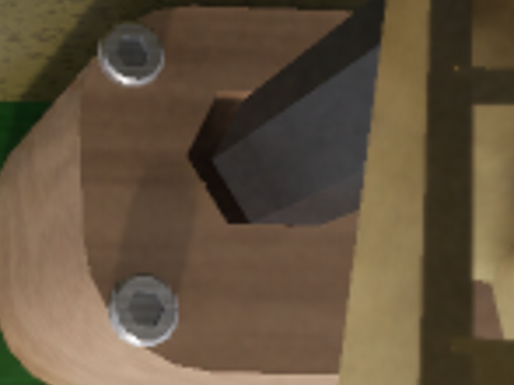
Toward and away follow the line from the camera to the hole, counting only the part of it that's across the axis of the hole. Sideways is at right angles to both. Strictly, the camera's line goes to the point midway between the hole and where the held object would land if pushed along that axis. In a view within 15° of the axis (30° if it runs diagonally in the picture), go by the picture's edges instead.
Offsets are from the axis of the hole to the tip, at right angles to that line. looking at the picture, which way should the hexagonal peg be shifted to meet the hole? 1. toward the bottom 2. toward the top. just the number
2
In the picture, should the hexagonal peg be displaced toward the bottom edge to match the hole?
No
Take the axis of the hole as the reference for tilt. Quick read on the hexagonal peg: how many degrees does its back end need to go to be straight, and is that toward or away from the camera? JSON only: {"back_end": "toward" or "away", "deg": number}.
{"back_end": "away", "deg": 3}
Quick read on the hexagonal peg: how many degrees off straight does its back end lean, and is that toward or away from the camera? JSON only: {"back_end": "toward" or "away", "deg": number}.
{"back_end": "toward", "deg": 3}
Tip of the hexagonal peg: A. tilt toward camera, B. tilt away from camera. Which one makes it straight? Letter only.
A
